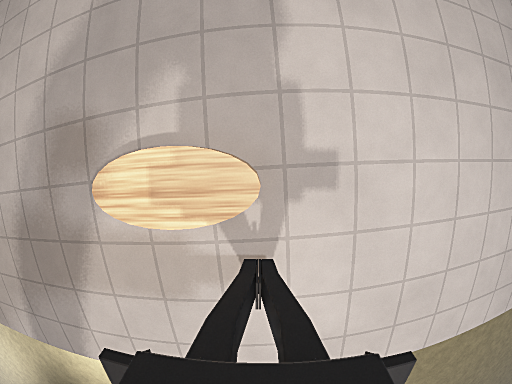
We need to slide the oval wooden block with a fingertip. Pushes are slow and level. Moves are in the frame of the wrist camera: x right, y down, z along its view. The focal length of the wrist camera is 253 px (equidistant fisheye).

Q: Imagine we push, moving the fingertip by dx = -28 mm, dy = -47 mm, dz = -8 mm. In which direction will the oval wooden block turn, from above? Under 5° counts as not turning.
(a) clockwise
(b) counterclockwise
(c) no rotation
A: b

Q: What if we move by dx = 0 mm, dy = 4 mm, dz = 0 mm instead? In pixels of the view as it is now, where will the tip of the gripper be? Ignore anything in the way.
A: [258, 276]

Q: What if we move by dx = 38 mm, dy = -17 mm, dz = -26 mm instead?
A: [328, 254]

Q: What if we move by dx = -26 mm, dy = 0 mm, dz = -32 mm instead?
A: [210, 288]
